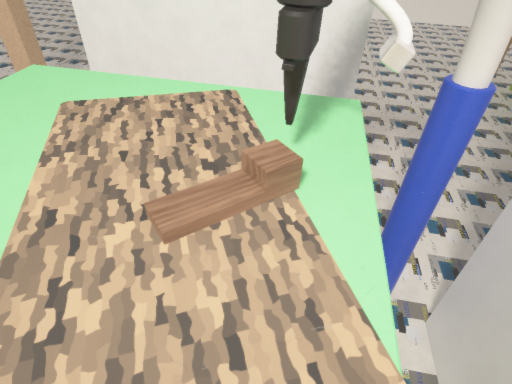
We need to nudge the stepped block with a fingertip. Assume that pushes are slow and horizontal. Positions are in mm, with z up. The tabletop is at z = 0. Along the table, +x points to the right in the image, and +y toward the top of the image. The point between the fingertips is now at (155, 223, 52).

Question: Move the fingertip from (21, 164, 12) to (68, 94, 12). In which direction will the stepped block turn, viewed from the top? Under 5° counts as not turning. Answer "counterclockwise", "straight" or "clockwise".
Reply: counterclockwise
